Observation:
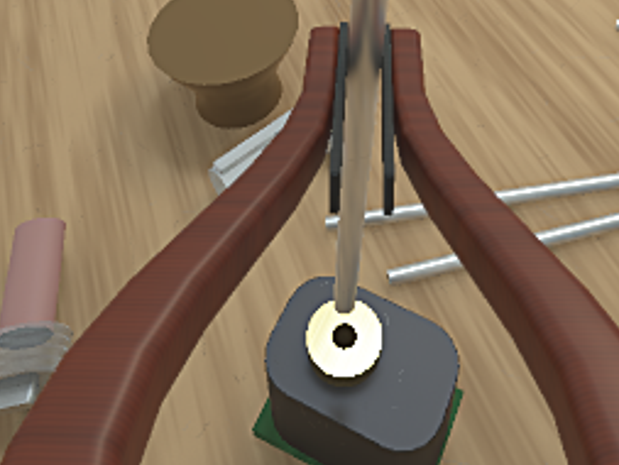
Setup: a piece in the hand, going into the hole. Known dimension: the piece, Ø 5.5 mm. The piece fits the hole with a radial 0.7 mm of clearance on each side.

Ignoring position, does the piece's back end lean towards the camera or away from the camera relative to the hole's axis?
towards

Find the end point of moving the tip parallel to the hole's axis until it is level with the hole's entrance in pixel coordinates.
(344, 353)

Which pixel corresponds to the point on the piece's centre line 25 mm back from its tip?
(347, 263)

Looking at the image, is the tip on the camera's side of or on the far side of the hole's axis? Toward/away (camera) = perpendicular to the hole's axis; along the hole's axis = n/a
camera's side

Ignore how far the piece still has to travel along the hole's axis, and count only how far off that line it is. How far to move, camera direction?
4.4 mm away from the camera.

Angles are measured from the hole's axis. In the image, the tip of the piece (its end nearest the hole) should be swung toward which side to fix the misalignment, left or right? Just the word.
right

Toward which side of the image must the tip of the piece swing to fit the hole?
Right

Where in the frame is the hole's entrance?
(344, 336)

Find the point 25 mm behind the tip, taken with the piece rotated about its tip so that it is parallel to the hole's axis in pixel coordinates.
(344, 250)
